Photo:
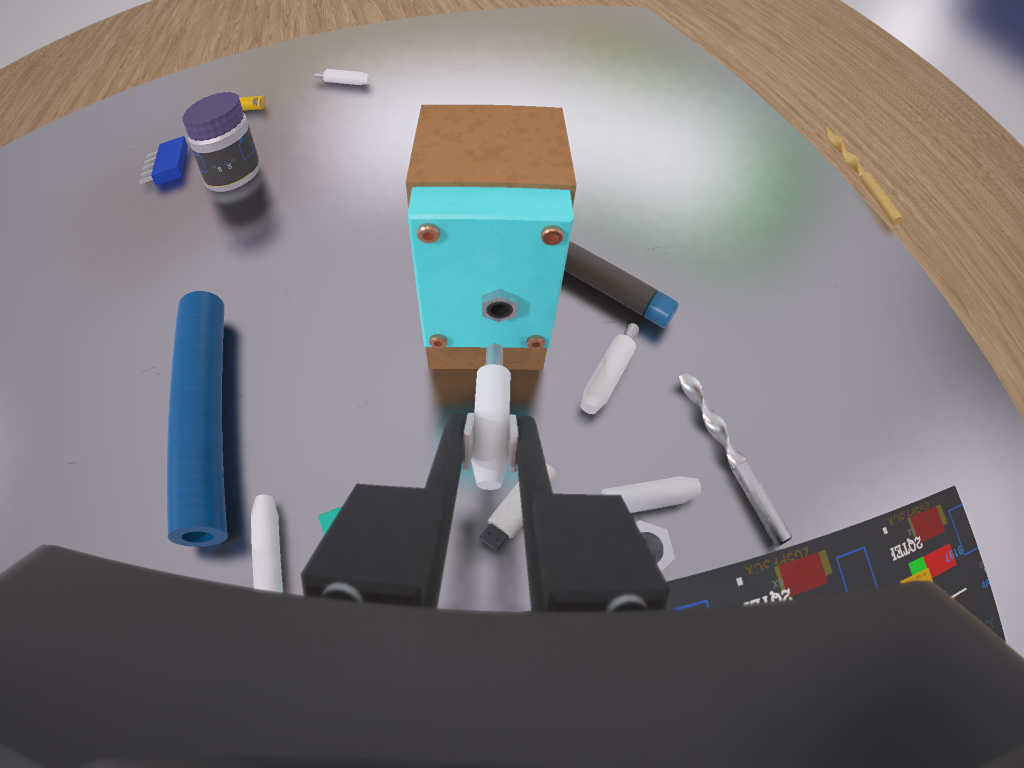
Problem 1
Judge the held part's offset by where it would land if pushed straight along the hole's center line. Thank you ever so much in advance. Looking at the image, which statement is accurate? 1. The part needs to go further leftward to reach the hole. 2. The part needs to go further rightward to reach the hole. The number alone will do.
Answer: 2
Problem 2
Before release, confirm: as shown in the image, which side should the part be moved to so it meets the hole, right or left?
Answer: Right
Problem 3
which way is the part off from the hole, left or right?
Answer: left
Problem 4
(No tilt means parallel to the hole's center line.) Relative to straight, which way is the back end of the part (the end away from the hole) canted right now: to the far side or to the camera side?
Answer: Camera side
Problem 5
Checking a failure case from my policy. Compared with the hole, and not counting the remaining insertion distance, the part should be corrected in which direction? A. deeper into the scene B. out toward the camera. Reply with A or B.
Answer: B
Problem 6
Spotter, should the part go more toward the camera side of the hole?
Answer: Yes
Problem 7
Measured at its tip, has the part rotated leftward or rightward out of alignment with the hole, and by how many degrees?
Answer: Rightward, 2.4°
